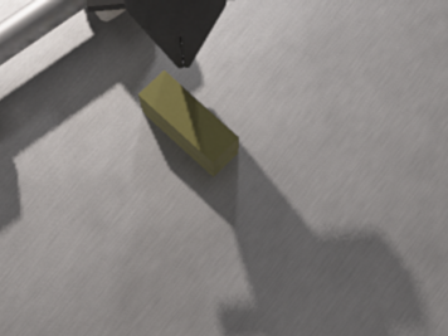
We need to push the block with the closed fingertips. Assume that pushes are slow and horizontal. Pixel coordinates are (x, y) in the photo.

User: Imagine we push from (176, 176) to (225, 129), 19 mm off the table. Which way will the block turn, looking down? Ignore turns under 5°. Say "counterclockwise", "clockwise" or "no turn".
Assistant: counterclockwise
